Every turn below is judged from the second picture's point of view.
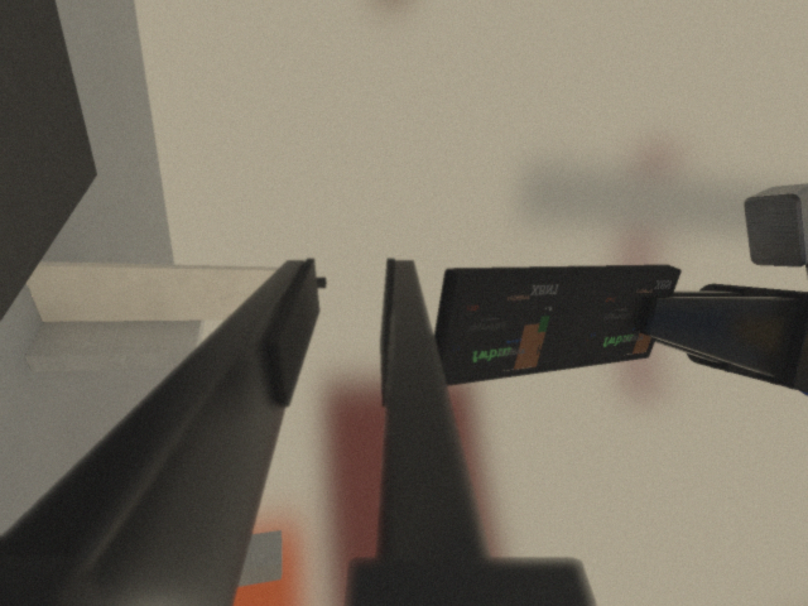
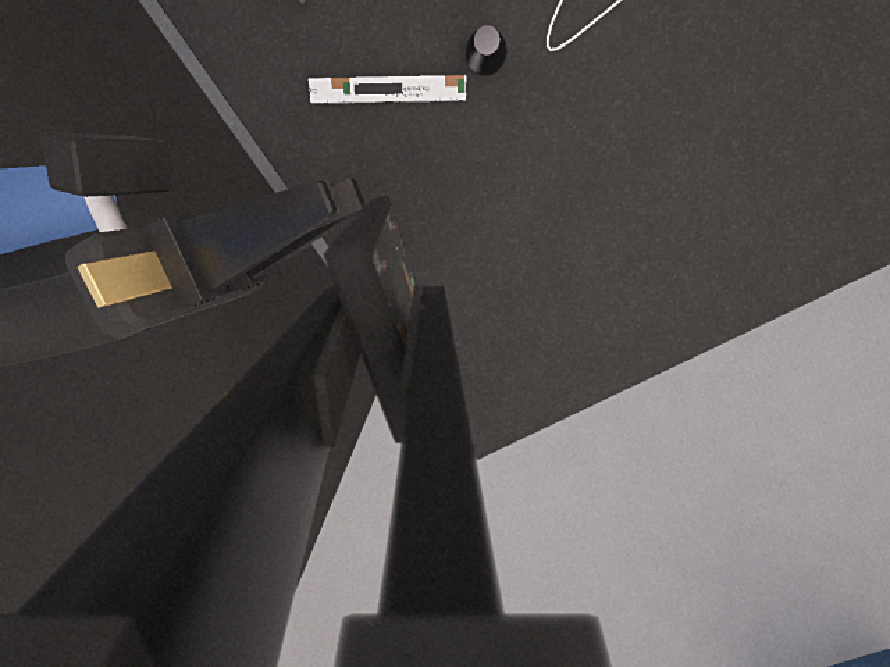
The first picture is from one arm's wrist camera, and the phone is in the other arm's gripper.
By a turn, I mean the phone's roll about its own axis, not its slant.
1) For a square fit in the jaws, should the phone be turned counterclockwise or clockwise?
clockwise
